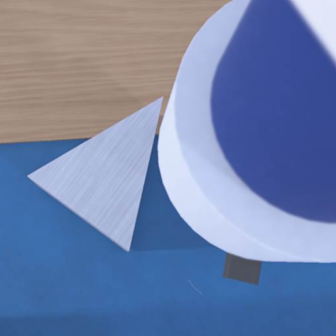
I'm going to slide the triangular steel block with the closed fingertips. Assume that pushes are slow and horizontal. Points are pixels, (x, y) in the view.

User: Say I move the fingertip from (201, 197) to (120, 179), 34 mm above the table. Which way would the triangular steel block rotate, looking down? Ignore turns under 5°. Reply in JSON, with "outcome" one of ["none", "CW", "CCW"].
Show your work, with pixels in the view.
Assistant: In the view, it goes mostly left.
The center of mass is at (107, 178).
The push's line passes through the center of mass.
Pushing left, through the center of mass, slides it with almost no turn.
Answer: {"outcome": "none"}
